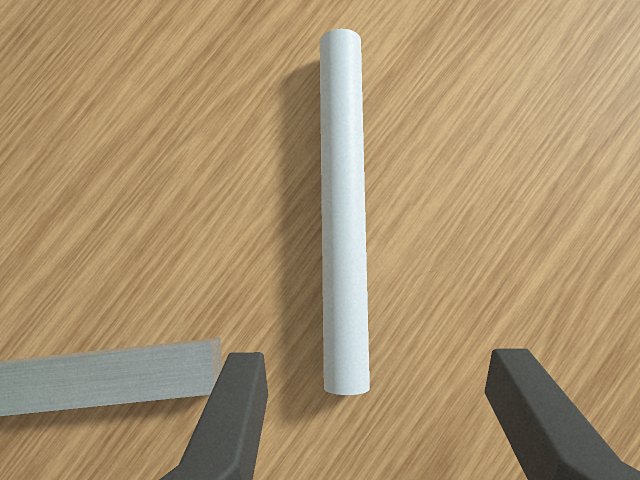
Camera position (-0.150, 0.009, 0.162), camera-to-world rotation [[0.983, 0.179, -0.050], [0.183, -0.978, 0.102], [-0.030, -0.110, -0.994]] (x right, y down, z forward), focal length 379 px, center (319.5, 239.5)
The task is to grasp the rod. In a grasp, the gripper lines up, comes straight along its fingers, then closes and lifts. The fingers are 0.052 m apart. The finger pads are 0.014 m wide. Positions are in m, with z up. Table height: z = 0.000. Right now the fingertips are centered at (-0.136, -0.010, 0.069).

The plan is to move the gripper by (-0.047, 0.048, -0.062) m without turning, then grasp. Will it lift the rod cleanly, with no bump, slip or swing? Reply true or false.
false
